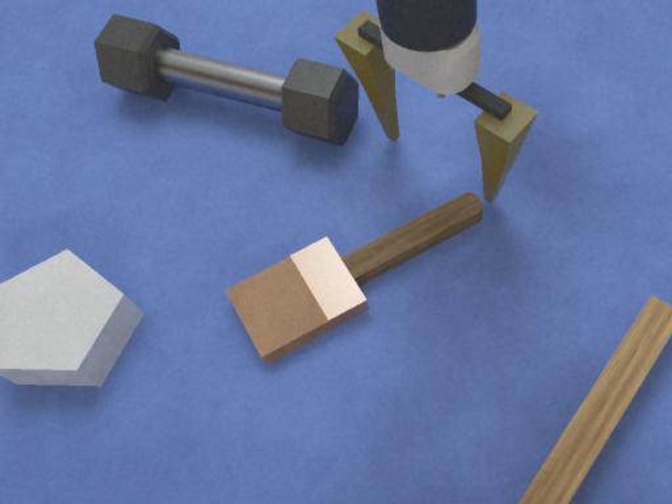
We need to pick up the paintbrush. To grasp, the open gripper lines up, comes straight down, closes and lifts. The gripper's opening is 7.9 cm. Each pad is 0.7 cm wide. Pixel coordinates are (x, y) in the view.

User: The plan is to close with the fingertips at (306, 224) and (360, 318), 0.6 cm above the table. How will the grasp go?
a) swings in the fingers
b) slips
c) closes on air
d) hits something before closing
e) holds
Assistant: e
